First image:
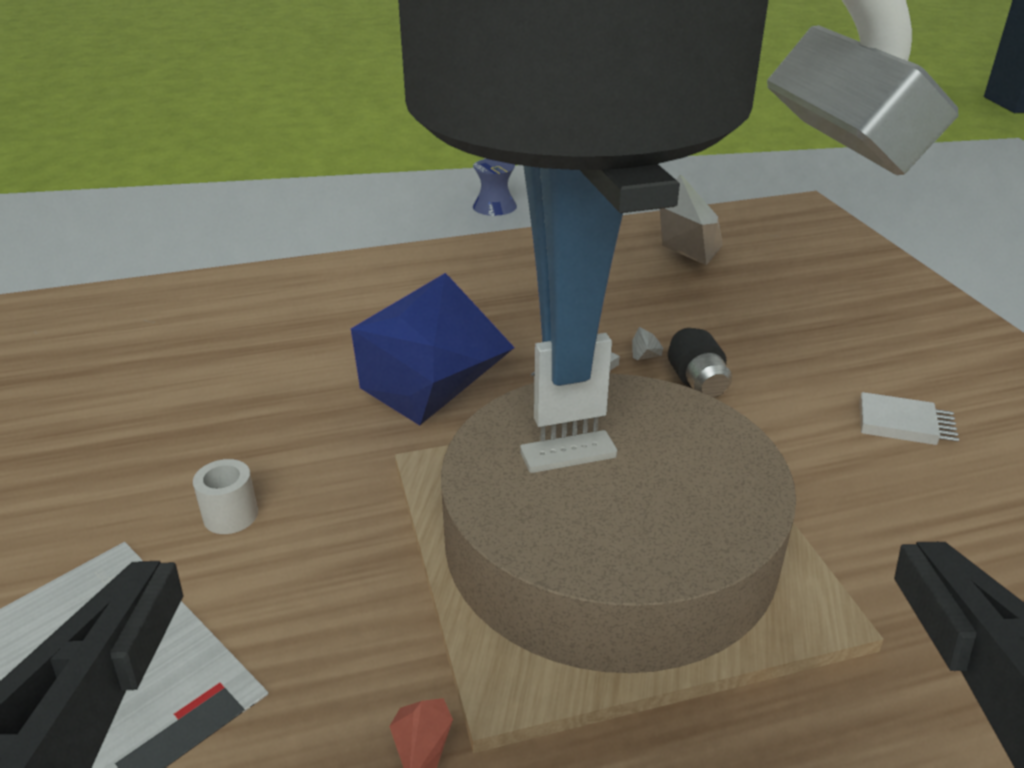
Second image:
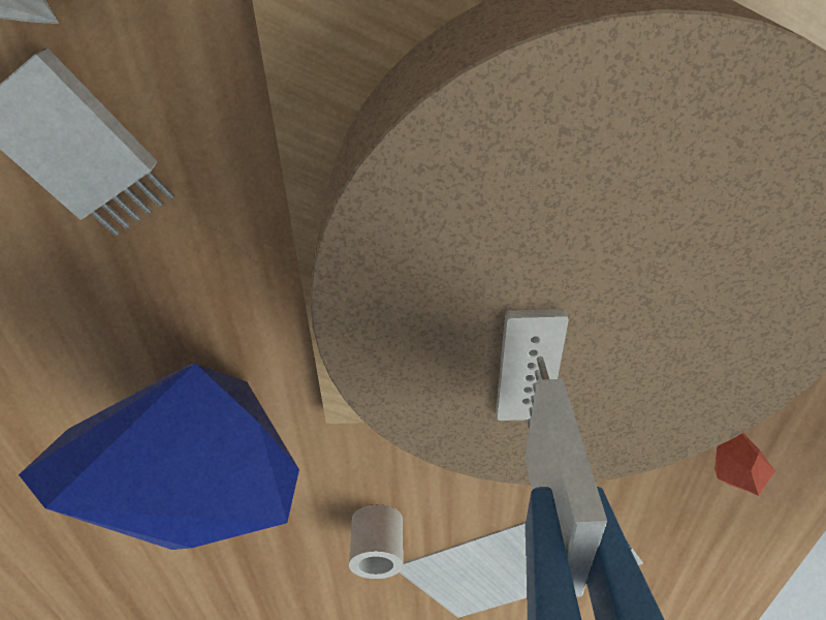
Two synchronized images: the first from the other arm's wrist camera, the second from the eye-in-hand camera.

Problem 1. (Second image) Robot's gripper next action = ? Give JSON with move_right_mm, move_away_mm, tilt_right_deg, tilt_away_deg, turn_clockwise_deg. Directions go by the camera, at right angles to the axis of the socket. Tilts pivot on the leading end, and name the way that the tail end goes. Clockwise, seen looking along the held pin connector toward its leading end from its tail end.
{"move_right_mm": 0.0, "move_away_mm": 0.0, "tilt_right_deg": -1, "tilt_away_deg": 0, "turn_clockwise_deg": 0}
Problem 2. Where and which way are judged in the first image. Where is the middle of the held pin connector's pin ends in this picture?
(569, 435)
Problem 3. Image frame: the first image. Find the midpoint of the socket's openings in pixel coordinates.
(568, 448)
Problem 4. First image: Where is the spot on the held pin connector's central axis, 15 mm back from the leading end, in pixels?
(571, 397)
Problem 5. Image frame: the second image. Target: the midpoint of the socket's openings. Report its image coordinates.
(530, 372)
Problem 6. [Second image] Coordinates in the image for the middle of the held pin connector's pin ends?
(534, 391)
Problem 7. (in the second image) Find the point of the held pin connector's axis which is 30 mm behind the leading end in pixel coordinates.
(571, 532)
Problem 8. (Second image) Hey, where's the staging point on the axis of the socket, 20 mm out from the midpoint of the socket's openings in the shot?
(550, 453)
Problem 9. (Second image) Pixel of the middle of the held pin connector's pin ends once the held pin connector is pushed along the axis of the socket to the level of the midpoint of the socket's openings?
(530, 372)
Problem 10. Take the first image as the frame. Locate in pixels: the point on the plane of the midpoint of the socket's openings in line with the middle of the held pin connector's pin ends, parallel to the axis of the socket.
(568, 448)
